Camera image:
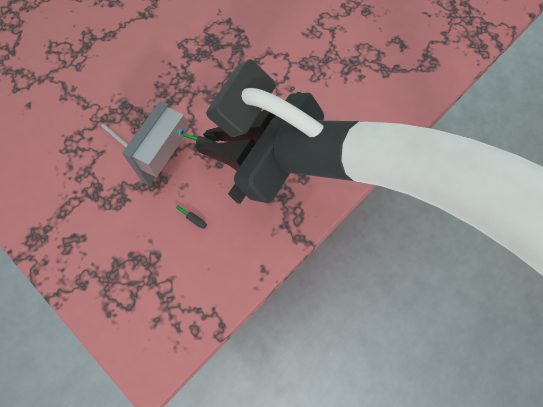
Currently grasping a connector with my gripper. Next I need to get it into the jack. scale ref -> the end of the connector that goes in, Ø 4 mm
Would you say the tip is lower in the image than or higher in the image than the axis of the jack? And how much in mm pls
2 mm lower
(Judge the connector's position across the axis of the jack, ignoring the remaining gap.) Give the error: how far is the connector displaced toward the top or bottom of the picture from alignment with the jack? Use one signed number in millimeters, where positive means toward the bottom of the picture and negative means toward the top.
+2 mm
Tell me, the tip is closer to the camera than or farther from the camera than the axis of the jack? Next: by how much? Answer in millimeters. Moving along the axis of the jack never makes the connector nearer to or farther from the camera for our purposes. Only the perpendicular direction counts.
Can't tell exactly from this view: probably between 6 mm closer and 5 mm farther. I'd look again from closer, or from another side.
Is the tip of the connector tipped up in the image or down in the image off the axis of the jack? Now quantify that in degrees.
6 degrees down
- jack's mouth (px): [182, 132]
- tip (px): [183, 134]
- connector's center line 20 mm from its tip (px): [199, 140]
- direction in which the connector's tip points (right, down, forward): [-0.94, -0.33, 0.11]
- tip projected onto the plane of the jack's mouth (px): [182, 134]
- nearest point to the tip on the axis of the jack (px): [183, 132]
